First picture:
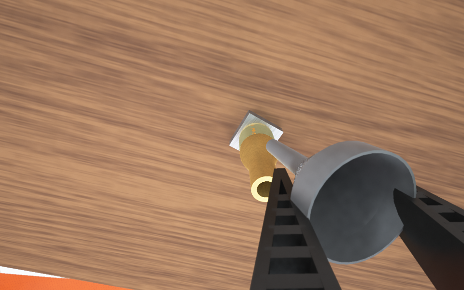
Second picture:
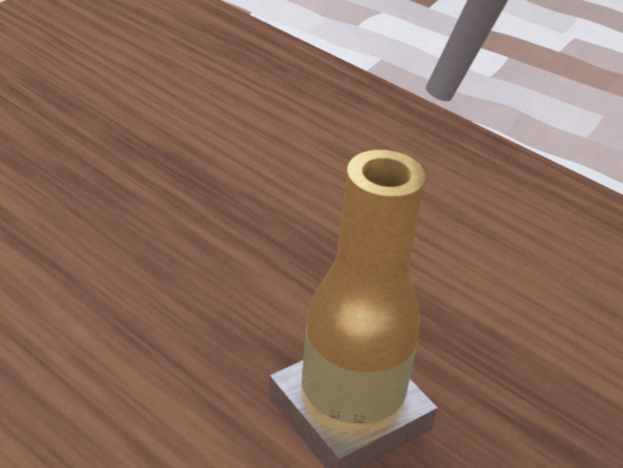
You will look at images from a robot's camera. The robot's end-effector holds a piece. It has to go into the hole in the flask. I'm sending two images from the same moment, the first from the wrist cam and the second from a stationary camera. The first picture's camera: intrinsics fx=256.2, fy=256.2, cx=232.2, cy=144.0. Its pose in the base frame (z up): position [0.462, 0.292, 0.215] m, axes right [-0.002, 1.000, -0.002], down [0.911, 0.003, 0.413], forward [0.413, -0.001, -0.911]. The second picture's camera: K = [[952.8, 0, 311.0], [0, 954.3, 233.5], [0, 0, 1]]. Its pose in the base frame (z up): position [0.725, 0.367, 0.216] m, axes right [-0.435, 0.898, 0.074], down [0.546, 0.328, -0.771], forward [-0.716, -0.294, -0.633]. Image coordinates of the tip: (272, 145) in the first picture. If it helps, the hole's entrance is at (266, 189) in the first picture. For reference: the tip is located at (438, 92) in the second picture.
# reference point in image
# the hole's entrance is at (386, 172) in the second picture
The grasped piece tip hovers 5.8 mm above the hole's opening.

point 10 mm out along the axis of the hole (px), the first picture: (268, 199)
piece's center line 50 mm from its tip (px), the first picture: (329, 185)
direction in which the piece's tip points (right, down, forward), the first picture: [-0.25, -0.27, 0.93]
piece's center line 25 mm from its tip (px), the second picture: (483, 6)
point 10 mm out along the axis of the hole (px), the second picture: (391, 136)
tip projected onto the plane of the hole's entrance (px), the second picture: (435, 112)
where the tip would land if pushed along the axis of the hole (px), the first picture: (271, 141)

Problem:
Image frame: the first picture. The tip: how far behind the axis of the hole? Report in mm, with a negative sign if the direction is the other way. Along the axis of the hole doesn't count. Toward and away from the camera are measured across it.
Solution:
-30.0

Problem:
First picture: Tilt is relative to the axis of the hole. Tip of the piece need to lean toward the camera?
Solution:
Yes

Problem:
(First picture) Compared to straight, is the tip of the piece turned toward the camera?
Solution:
No

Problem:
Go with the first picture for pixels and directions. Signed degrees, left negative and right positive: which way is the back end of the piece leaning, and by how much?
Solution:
+16°

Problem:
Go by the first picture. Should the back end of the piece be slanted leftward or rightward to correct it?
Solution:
It should be slanted leftward.
